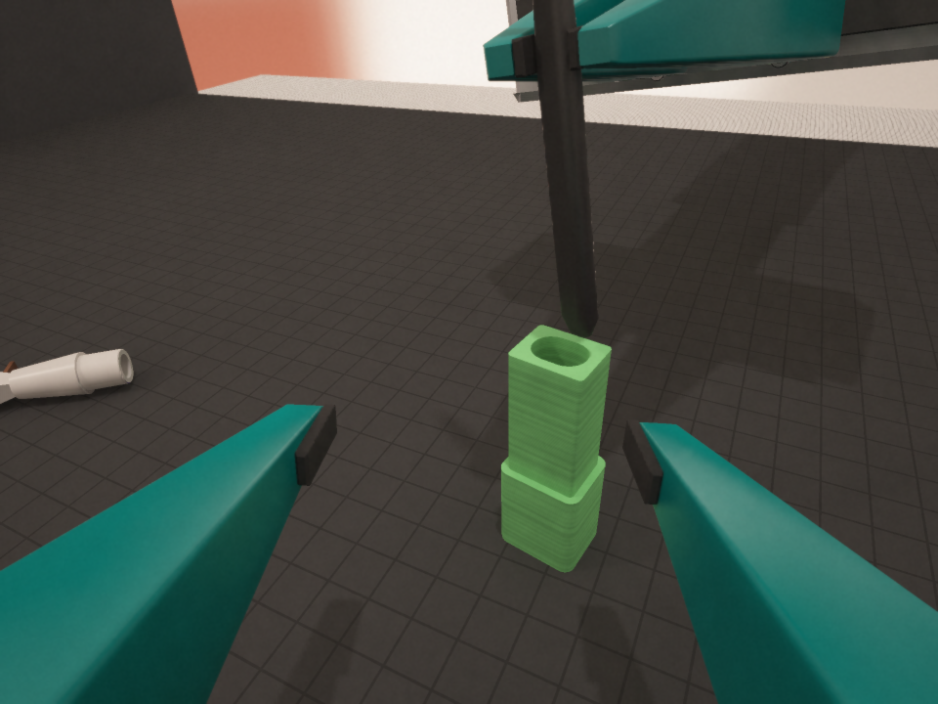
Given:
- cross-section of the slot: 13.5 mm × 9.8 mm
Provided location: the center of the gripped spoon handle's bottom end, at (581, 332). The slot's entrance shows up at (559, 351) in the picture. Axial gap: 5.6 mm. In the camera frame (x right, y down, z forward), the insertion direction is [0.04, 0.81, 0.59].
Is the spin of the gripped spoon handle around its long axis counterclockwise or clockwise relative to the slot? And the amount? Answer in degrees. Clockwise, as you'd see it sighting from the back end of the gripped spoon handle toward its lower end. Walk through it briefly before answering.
Across its lower end, its midline runs from (575, 335) to (586, 329)
Matched to the slot, that would run from (577, 335) to (584, 329)
So it's rolled about 21° clockwise
Answer: clockwise, 21 degrees
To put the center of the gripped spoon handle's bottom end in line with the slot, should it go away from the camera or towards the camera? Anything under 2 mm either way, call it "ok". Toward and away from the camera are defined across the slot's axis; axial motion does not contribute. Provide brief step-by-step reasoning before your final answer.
Lower end at (581, 332), slot at (559, 351)
Gap along the axis ≈ 5.6 mm
Pushed straight in, it lands at (579, 353)
Its miss has a component of 1.7 px towards the camera
Scale that way ≈ 2.55 px/mm
Offset = 1.7 / 2.55 = 0.7 mm
Answer: ok
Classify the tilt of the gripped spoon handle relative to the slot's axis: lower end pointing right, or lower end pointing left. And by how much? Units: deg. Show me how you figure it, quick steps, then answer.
Lower end at (581, 332)
50 mm back along its center line: (559, 78)
If it were straight, that would be at (602, 78)
The difference has a component of 43.3 px left
At about 5.99 px/mm, that's 43.3 / 5.99 = 7.2 mm
Its back end leans asin(7.2 / 50) = 8° that way, so its lower end points right
Answer: right, 8 degrees
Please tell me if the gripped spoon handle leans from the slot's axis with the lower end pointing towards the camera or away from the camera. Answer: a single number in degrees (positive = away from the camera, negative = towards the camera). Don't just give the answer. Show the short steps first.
If it were straight, the gripped spoon handle would be seen about 57° from end-on
It's seen about 62° from end-on
Its back end leans 62 - 57 = 5° away from the camera, so its lower end points towards the camera
Answer: -5
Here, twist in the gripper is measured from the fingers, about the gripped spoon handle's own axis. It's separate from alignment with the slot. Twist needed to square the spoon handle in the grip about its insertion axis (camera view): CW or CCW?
CCW
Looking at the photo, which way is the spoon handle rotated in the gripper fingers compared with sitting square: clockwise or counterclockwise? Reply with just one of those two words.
clockwise
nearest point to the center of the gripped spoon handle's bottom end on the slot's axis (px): (561, 329)
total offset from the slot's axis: 4.4 mm
